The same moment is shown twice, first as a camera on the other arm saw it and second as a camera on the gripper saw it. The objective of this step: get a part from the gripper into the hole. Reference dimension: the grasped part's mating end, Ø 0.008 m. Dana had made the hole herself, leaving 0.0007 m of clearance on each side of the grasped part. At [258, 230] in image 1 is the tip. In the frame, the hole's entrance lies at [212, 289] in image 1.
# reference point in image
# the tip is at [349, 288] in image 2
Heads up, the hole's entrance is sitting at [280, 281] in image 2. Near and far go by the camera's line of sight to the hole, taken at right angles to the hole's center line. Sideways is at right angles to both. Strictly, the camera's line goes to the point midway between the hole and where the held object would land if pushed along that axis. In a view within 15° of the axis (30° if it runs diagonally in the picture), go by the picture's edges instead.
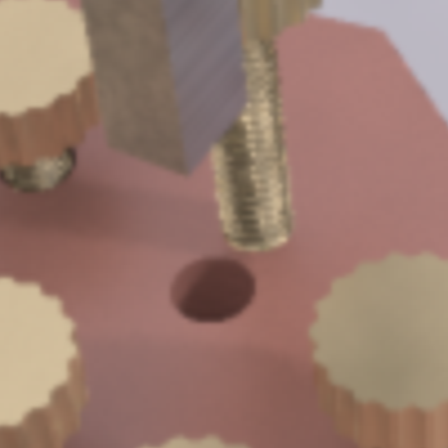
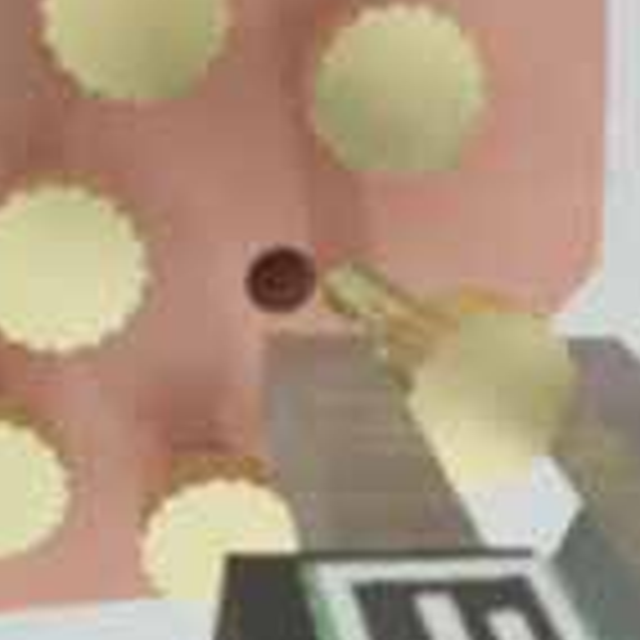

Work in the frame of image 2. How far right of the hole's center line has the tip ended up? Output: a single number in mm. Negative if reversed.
7.2
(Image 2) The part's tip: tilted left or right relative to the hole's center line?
Left
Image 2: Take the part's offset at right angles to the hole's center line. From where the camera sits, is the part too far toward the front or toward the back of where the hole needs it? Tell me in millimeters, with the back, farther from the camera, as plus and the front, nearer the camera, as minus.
+5.2 mm
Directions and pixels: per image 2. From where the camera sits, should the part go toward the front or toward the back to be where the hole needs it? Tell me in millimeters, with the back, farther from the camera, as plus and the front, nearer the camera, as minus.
-5.2 mm
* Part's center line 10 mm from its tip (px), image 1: [250, 157]
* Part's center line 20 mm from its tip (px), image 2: [415, 340]
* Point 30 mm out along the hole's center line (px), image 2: [331, 389]
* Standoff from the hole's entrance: 0.7 mm
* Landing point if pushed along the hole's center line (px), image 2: [348, 286]
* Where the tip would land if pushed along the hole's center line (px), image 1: [258, 235]
